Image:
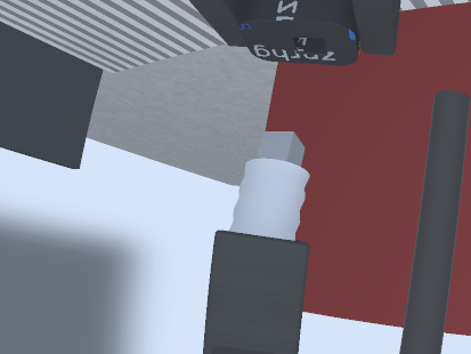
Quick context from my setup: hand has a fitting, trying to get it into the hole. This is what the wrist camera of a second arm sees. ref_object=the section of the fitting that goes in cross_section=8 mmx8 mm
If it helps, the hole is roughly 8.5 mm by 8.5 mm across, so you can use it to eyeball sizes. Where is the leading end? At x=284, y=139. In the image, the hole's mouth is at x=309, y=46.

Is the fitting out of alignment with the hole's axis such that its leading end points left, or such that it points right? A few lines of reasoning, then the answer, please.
Leading end at x=284, y=139
20 mm back along its center line: x=266, y=216
If it were straight, that would be at x=272, y=219
The difference has a component of 6.3 px left
At about 4.28 px/mm, that's 6.3 / 4.28 = 1.5 mm
Its rear end leans asin(1.5 / 20) = 4° that way, so its leading end points right
Answer: Right
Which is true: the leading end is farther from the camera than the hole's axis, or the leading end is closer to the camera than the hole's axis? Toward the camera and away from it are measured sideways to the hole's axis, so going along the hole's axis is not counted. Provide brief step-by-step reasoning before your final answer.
Leading end at x=284, y=139, hole at x=309, y=46
Gap along the axis ≈ 28.8 mm
Pushed straight in, it lands at x=304, y=36
Its miss has a component of 8.4 px closer to the camera
Scale that way ≈ 1.8 px/mm
Offset = 8.4 / 1.8 = 4.7 mm
Answer: Closer
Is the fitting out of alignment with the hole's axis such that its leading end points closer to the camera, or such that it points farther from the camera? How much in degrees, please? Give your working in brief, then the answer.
If it were straight, the fitting would be seen about 72° from end-on
It's seen about 65° from end-on
Its rear end leans 72 - 65 = 7° closer to the camera, so its leading end points farther from the camera
Answer: Farther, 7°
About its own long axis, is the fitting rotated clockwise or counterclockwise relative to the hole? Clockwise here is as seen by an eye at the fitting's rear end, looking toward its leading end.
Counterclockwise
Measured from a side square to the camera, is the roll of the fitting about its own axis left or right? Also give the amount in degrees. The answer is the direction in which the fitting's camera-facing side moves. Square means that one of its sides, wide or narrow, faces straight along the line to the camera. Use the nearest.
Left, 28°
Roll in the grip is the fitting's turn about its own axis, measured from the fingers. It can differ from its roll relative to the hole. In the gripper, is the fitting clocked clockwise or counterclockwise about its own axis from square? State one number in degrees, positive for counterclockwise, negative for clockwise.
27
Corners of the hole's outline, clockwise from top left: x=292, y=37, x=323, y=39, x=326, y=54, x=297, y=53
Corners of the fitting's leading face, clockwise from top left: x=265, y=131, x=293, y=131, x=304, y=146, x=276, y=146
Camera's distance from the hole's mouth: 13.6 cm
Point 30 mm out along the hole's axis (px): x=291, y=150
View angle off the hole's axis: 61°
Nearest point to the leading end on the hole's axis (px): x=292, y=145
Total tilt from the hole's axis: 9°
